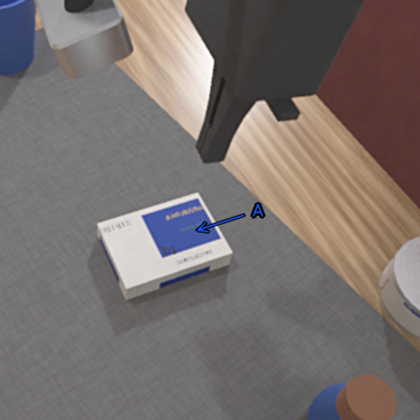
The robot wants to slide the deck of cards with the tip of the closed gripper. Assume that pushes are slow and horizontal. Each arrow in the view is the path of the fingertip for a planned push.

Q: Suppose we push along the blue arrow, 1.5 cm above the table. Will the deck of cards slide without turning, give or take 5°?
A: Yes
